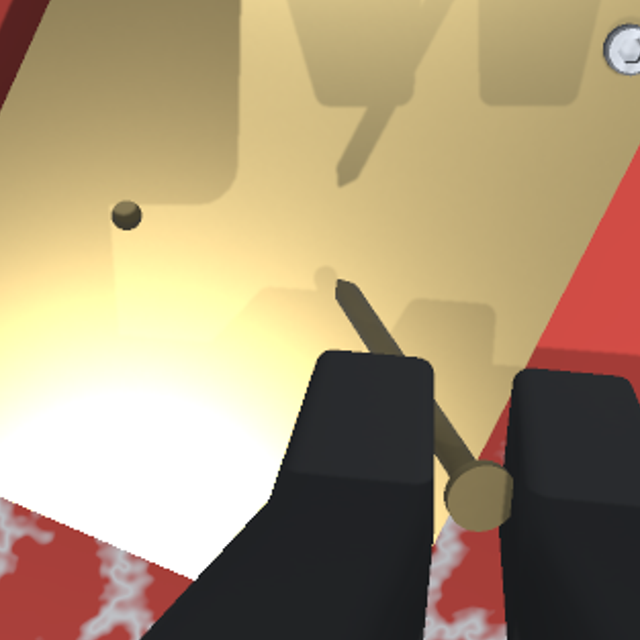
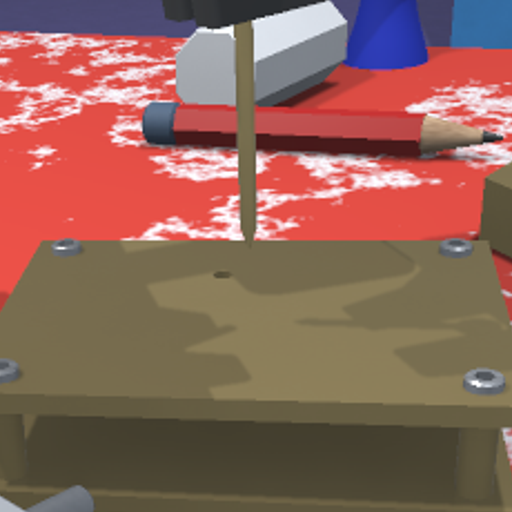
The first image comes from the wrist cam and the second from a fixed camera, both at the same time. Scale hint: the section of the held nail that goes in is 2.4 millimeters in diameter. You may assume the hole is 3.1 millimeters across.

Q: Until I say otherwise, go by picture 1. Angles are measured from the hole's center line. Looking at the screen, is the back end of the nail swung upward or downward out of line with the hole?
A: downward
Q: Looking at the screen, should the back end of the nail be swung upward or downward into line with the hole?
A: upward
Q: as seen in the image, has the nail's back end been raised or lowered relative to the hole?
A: it's been lowered.
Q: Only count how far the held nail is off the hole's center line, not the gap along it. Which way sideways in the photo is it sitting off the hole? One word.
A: right
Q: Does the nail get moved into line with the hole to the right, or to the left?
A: left
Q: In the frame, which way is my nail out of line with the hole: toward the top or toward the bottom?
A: bottom
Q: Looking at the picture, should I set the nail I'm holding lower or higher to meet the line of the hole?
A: higher
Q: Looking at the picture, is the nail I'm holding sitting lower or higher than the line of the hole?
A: lower
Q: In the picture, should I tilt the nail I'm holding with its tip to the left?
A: No
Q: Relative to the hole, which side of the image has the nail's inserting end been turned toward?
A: Left
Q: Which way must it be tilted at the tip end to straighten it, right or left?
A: right
